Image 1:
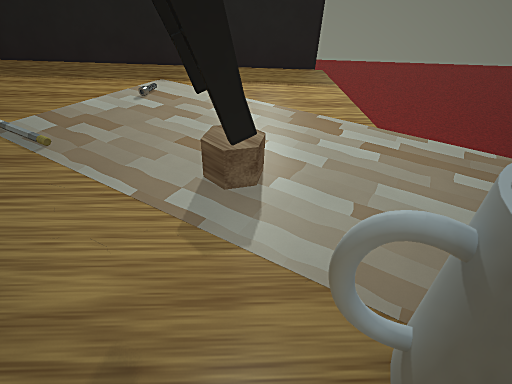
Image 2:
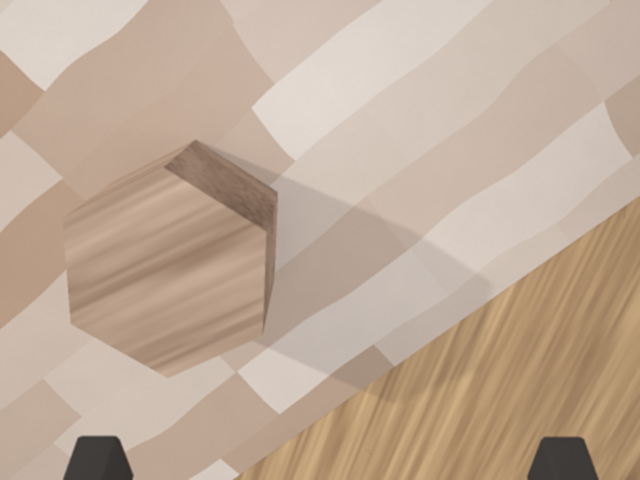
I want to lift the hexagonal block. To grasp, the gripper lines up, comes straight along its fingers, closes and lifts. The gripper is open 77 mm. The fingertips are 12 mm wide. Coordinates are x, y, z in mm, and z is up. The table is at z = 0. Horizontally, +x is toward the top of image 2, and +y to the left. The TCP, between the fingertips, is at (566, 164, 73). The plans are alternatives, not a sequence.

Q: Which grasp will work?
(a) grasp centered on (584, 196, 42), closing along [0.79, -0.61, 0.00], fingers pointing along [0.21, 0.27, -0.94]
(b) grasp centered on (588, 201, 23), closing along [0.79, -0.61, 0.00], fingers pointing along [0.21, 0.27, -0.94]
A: (b)

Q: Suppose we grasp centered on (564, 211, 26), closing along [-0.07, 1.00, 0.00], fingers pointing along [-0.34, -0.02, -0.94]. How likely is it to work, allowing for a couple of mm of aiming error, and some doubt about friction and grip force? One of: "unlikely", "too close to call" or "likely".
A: too close to call

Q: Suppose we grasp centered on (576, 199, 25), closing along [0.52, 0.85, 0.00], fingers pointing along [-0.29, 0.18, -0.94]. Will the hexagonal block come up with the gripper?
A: Yes.

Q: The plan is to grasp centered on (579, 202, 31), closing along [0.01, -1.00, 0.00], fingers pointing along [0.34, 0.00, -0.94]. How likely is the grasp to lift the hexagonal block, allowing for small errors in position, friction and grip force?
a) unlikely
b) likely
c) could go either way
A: b

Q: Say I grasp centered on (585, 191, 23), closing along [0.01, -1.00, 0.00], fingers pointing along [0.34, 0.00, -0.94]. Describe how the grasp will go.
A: It's held firmly, and lifts cleanly.

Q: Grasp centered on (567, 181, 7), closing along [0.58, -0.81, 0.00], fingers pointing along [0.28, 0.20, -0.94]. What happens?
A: A finger catches its edge, and pushes it aside.
